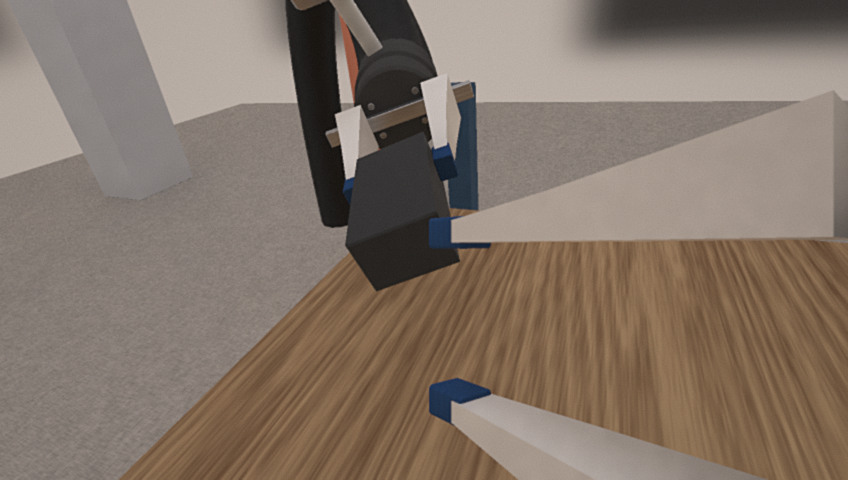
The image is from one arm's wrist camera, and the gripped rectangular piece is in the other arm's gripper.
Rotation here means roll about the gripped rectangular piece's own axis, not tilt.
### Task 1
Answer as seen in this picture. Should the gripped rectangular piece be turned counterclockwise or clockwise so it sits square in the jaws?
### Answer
Clockwise
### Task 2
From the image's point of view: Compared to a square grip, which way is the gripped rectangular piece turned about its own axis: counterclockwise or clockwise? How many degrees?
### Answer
Counterclockwise, 3.3°
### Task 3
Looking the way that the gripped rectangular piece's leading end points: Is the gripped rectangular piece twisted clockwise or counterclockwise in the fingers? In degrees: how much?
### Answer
Clockwise, 3.3°
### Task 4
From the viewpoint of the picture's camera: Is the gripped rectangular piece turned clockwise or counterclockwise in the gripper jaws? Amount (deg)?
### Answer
Counterclockwise, 3.3°
